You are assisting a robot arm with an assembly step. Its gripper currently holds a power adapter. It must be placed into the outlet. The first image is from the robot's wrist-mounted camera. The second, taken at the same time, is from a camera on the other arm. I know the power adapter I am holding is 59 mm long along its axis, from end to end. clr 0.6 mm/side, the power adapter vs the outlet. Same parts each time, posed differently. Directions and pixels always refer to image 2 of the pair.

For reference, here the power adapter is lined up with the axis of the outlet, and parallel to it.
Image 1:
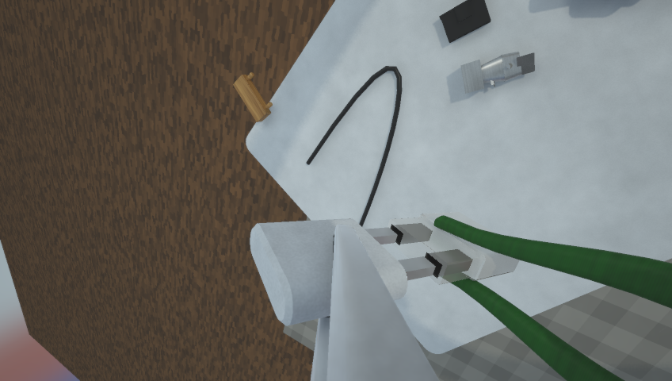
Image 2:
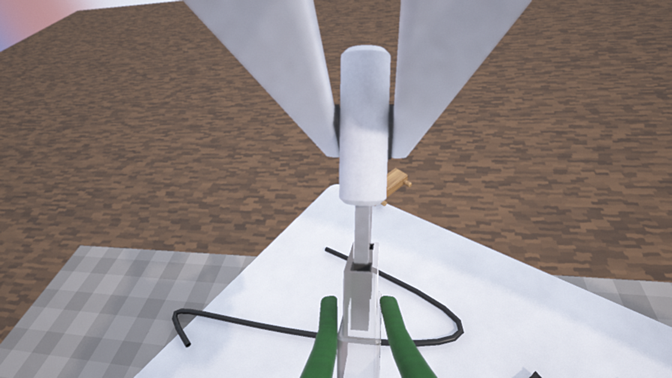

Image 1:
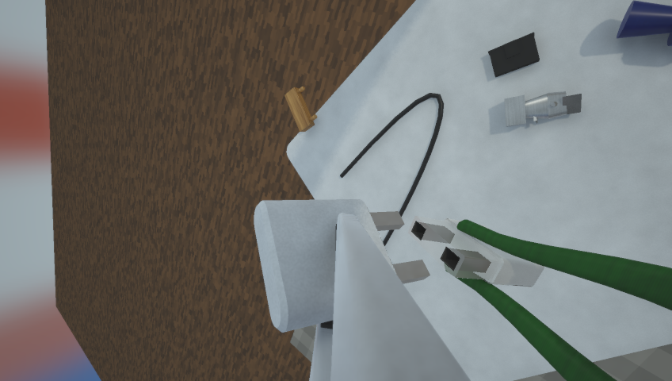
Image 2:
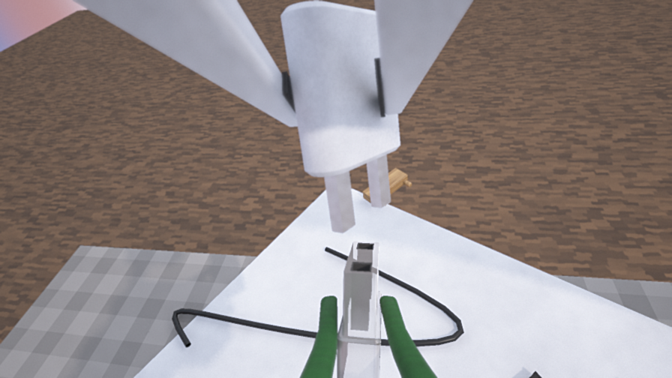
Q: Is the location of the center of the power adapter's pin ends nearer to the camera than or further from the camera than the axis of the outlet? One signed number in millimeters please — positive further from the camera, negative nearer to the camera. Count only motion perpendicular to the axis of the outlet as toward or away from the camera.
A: -2.7

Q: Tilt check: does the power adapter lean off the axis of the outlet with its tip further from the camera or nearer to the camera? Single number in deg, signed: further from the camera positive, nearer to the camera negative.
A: 9

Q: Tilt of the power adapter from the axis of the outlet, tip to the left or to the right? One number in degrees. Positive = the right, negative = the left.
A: 7
